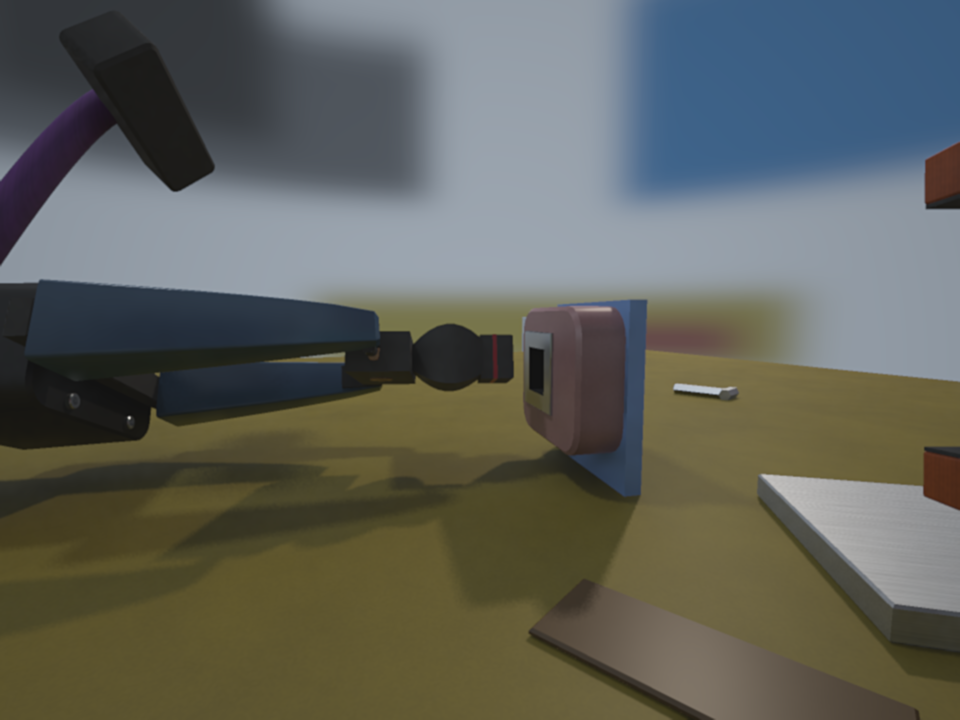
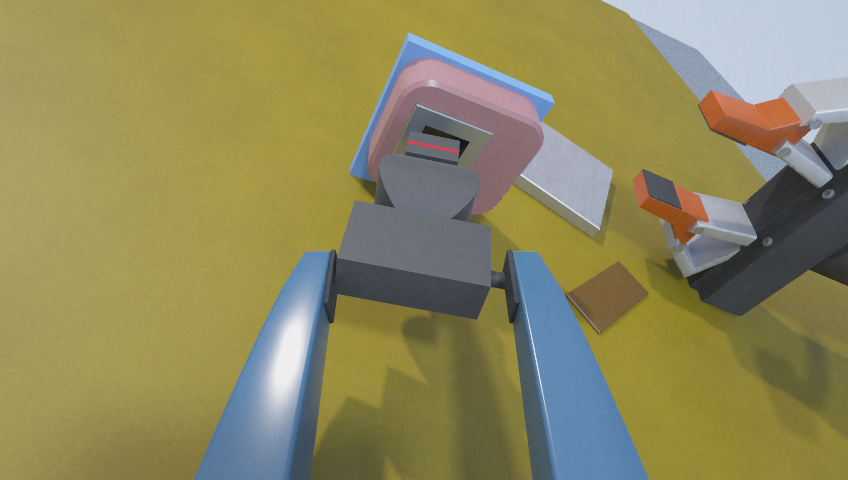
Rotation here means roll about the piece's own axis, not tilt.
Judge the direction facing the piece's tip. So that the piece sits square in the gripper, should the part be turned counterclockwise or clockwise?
Clockwise
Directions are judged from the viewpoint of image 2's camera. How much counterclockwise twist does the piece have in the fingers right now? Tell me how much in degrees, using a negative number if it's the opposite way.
-9
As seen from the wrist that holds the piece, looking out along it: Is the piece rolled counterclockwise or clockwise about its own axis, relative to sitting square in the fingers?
Clockwise
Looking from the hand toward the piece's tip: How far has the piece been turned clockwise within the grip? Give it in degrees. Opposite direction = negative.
9
